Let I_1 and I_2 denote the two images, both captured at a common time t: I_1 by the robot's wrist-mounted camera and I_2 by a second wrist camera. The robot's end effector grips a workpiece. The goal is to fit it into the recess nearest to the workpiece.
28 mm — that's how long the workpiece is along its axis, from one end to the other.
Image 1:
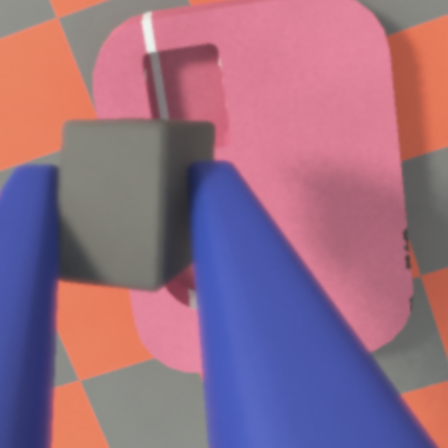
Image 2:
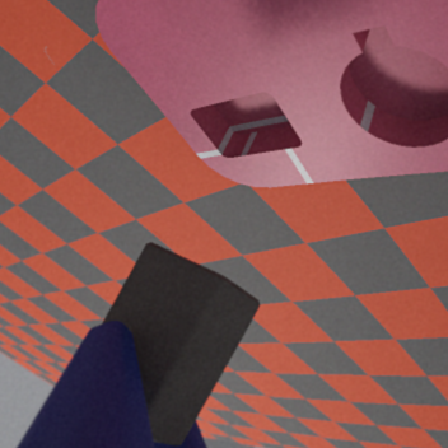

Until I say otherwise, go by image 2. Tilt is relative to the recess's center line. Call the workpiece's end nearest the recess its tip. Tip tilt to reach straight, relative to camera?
22° away from the camera.
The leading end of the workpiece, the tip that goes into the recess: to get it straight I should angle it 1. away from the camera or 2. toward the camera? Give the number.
1
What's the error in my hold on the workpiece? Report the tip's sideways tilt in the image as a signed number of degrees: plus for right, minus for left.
3°
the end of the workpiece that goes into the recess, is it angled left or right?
right
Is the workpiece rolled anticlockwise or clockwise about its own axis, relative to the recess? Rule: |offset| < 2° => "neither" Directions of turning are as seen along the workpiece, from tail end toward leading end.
clockwise
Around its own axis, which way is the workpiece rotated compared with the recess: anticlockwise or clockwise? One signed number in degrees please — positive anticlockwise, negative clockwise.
-9
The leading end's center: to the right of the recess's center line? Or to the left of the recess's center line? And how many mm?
4.6 mm right
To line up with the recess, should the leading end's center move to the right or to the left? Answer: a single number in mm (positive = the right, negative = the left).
-4.6
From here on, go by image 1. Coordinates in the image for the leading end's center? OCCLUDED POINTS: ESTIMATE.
(171, 183)
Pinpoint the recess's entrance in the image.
(187, 100)
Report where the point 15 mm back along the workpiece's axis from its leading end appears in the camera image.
(141, 193)
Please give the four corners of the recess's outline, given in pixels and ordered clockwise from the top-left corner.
(140, 53), (217, 41), (232, 146), (157, 156)
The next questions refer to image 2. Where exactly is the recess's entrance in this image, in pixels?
(245, 127)
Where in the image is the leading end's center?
(204, 270)
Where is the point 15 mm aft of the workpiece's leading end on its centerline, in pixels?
(160, 350)
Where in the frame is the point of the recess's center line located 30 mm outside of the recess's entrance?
(182, 251)
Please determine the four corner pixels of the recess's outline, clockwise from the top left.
(187, 110), (269, 90), (305, 146), (224, 159)
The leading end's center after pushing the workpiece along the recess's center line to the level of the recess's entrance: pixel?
(266, 137)
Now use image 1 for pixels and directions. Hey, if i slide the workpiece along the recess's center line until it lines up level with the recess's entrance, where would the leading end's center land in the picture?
(171, 119)
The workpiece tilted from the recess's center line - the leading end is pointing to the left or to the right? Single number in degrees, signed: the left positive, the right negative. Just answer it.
-14
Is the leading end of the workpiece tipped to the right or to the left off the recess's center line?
right
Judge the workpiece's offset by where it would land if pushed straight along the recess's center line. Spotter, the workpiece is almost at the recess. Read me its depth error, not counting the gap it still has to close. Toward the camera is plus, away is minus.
-3.6 mm
